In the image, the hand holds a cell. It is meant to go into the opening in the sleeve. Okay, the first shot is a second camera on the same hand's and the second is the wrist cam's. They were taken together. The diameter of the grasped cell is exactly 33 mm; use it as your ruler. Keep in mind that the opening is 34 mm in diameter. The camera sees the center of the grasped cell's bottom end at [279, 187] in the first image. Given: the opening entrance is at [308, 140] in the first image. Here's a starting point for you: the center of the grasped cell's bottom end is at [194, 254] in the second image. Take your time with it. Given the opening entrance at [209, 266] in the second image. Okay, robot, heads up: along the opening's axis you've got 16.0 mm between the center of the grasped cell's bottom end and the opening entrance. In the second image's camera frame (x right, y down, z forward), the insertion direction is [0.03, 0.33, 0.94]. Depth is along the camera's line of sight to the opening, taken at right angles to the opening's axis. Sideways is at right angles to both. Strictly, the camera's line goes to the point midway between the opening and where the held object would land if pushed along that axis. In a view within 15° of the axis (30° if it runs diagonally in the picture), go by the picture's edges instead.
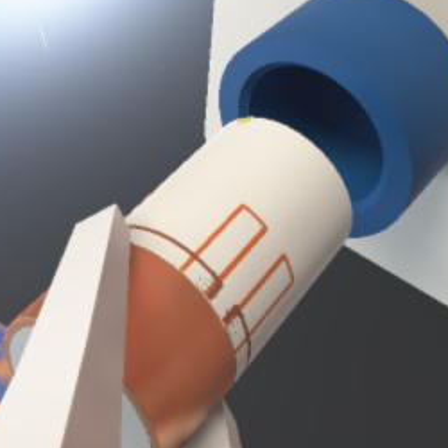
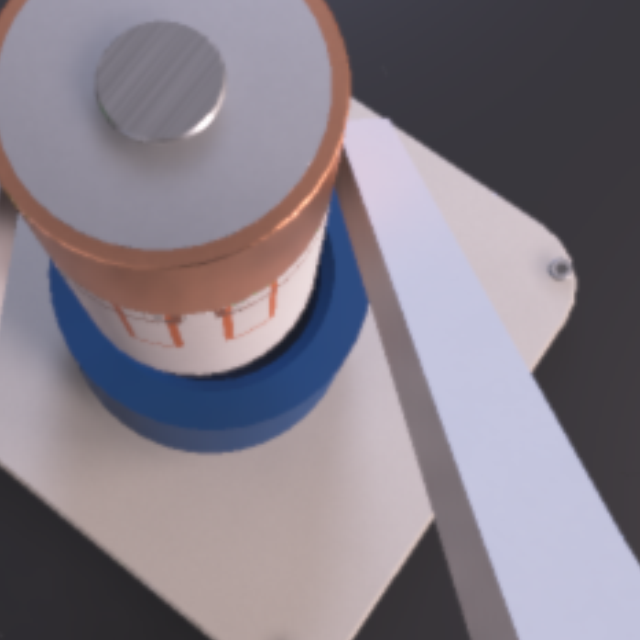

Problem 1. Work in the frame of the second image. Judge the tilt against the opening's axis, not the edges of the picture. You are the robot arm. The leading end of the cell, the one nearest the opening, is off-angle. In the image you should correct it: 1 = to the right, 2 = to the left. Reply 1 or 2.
2
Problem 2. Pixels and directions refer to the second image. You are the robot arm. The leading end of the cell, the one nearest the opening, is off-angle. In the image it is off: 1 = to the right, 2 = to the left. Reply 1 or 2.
1
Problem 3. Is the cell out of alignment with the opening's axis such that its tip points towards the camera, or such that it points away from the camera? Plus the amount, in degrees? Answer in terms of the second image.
Away, 2°
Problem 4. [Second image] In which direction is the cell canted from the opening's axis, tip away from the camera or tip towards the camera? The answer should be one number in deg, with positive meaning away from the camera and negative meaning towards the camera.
2
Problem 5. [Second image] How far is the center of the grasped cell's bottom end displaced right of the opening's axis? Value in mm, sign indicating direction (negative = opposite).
-2.1
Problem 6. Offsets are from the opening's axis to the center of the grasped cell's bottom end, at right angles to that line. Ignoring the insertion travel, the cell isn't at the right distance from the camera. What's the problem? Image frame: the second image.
It's too close to the camera.
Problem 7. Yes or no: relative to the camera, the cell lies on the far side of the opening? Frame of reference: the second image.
No
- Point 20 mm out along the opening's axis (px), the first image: [253, 189]
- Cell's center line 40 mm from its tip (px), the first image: [158, 317]
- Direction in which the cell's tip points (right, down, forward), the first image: [0.59, -0.43, 0.68]
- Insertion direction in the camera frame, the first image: [0.64, -0.40, 0.66]
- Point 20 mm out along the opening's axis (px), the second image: [210, 226]
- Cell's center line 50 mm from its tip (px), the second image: [169, 128]
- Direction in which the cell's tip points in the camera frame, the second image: [0.07, 0.30, 0.95]
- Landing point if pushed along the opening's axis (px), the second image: [195, 283]
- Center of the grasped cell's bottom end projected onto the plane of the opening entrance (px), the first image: [322, 147]
